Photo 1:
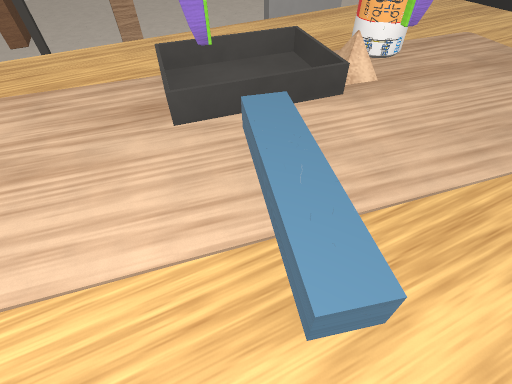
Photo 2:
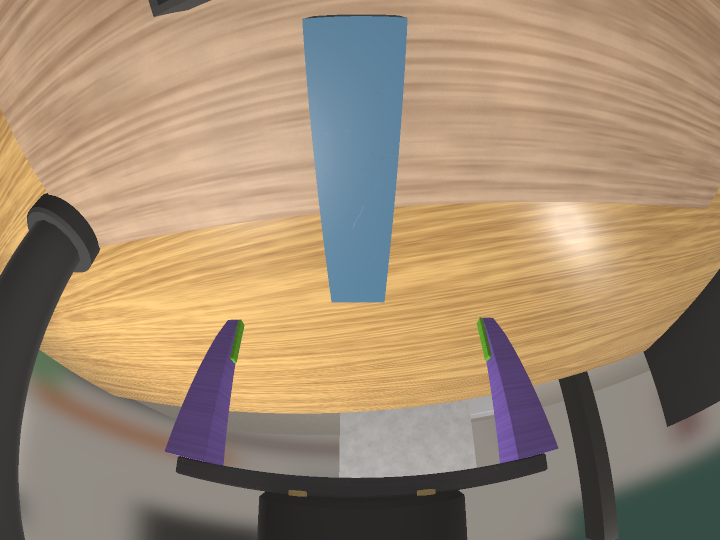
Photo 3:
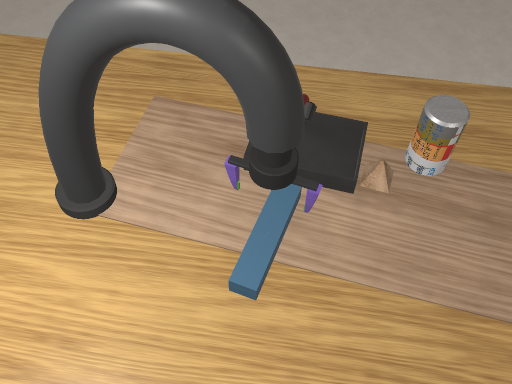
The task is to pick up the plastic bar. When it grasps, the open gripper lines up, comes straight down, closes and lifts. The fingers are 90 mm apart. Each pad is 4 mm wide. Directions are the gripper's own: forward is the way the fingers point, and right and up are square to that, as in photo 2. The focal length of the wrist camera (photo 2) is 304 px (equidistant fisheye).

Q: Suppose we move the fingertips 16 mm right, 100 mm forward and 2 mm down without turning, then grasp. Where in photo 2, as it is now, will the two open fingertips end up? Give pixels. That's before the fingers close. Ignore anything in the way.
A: (311, 178) and (458, 180)

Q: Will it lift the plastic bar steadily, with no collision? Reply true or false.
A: true
